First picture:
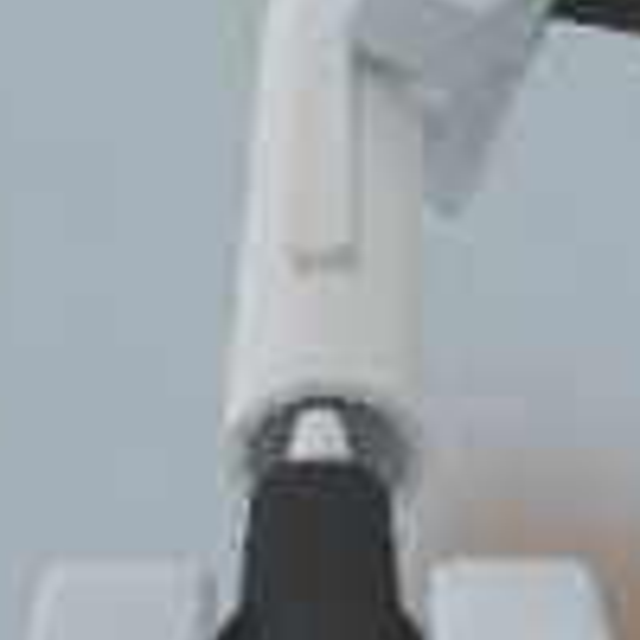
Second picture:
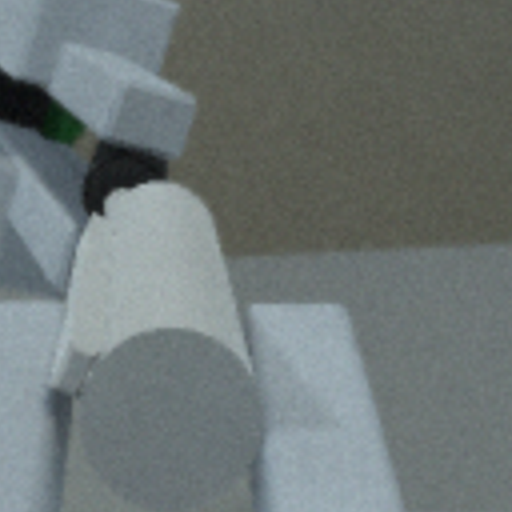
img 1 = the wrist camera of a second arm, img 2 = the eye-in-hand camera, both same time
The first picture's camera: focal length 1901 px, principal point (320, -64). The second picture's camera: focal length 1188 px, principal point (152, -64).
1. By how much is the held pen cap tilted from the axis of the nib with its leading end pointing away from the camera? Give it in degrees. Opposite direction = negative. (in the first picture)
-1
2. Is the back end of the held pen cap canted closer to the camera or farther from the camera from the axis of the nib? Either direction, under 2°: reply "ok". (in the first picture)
ok
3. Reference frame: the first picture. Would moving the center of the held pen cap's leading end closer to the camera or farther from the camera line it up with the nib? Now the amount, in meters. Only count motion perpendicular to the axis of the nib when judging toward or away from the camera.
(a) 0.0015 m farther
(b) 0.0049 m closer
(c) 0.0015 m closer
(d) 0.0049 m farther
b
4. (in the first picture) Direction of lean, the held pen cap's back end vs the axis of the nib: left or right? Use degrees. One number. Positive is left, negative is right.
-2
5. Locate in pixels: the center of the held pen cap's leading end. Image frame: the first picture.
(327, 458)
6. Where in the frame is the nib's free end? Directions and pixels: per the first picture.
(319, 426)
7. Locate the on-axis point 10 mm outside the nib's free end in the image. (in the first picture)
(319, 317)
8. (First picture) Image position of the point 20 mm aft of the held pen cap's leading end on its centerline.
(333, 262)
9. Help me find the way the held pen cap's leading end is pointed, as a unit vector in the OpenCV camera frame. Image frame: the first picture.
[-0.03, 0.49, -0.87]
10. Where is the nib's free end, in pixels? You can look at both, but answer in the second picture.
(121, 218)
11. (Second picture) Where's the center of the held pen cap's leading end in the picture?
(158, 238)
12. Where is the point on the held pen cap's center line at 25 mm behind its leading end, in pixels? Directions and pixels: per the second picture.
(162, 302)
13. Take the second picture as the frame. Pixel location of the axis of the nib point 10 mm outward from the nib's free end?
(118, 236)
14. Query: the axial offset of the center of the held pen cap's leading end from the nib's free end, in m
0.0019
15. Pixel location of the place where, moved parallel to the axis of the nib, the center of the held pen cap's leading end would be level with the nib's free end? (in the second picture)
(158, 235)
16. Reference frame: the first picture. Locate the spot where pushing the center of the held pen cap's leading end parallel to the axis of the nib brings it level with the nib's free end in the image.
(327, 481)
